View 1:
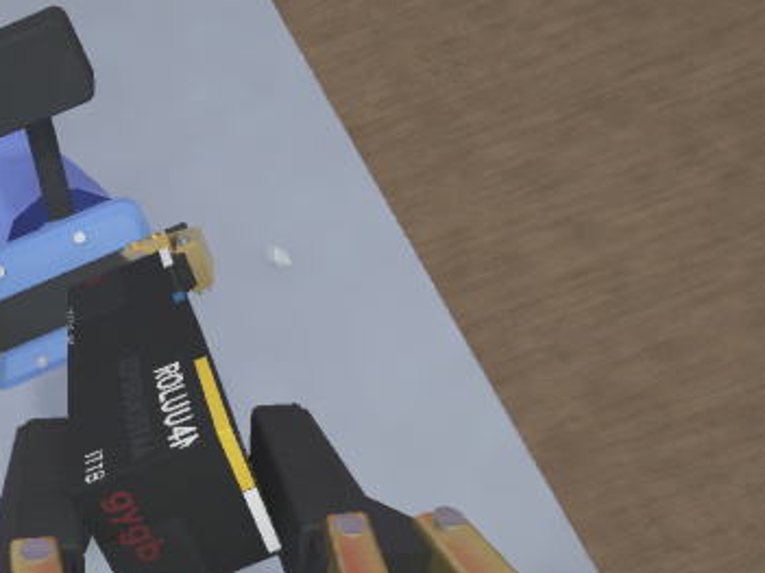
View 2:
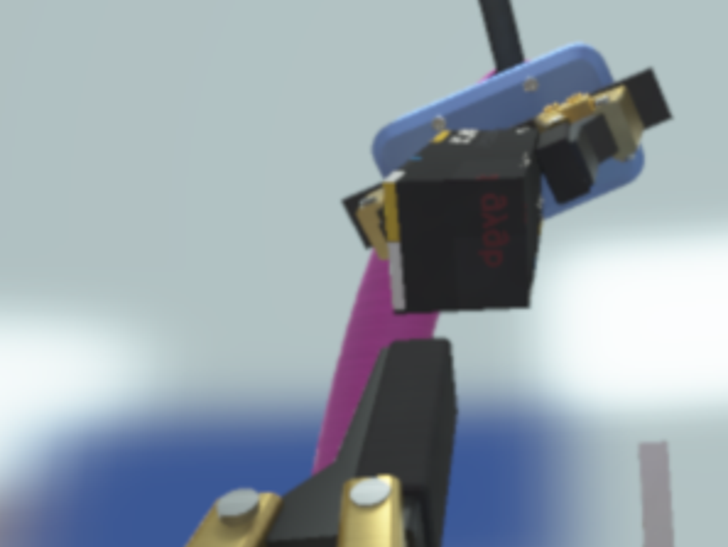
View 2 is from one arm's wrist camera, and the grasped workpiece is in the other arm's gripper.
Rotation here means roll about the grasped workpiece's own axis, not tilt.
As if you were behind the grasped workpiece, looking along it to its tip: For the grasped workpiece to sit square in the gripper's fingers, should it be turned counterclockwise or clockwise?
Clockwise

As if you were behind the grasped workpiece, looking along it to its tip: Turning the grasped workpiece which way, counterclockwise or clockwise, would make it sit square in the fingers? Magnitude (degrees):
Clockwise, 21.6°

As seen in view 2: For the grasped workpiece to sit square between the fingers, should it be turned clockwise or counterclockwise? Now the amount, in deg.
Counterclockwise, 21.6°

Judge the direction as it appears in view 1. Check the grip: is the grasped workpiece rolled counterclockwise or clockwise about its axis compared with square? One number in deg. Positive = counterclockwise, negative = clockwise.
21.6
